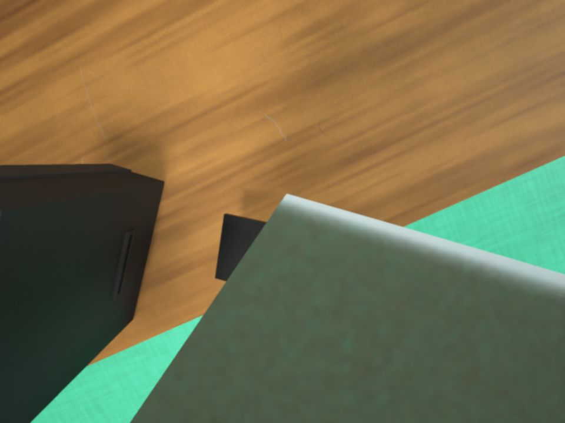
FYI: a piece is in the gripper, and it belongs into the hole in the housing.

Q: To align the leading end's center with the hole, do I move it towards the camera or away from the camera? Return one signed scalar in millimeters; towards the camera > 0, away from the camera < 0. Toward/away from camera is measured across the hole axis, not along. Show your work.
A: Leading end at (220, 245), hole at (125, 265)
Gap along the axis ≈ 33.5 mm
Pushed straight in, it lands at (130, 220)
Its miss has a component of 11.8 px towards the camera
Scale that way ≈ 1.09 px/mm
Offset = 11.8 / 1.09 = 10.8 mm
Final answer: -10.8
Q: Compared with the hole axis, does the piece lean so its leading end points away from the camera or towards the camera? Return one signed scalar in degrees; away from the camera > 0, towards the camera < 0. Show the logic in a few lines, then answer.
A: If it were straight, the piece would be seen about 82° from end-on
It's seen about 66° from end-on
Its rear end leans 82 - 66 = 16° towards the camera, so its leading end points away from the camera
Final answer: 16
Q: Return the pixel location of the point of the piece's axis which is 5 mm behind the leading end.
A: (233, 248)
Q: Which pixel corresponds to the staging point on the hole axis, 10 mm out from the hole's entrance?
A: (150, 272)
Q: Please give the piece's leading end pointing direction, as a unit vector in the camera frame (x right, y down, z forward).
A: [-0.94, -0.20, 0.27]
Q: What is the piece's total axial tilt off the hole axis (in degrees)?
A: 17°
